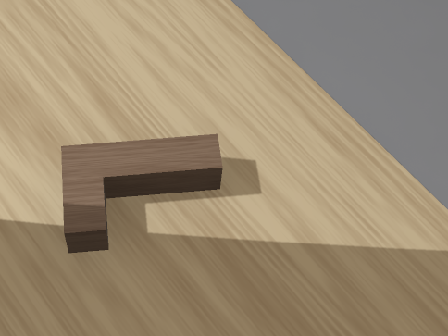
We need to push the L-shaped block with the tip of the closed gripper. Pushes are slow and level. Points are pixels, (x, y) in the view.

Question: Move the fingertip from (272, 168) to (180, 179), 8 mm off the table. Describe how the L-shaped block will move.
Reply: It slides along with almost no turn.
